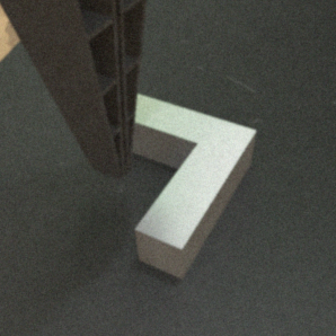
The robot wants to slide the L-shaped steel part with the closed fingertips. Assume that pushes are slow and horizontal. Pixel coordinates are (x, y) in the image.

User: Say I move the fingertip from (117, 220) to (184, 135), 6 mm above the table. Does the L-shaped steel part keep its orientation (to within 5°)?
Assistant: No
